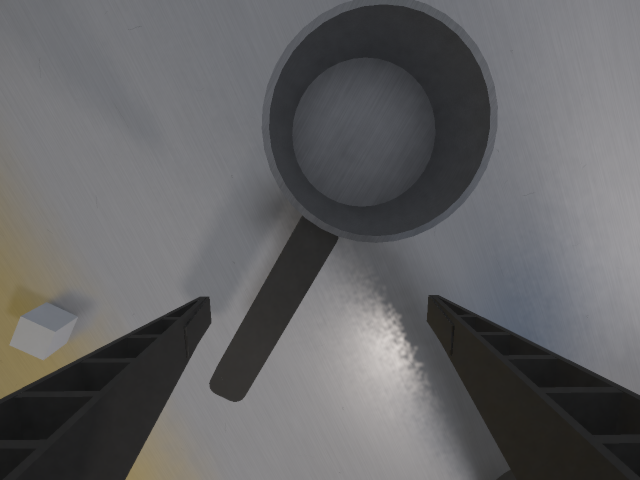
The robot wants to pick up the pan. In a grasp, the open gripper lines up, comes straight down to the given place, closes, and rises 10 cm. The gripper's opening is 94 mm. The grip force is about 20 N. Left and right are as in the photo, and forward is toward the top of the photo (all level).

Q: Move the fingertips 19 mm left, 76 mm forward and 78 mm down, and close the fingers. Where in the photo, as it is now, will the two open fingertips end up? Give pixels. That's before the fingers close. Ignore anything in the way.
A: [208, 137] and [365, 136]

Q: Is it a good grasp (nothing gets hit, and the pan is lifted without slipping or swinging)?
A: Yes.

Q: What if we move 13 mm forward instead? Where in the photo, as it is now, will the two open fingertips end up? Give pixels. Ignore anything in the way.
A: [208, 281] and [429, 280]

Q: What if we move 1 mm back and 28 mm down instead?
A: [226, 289] and [411, 287]
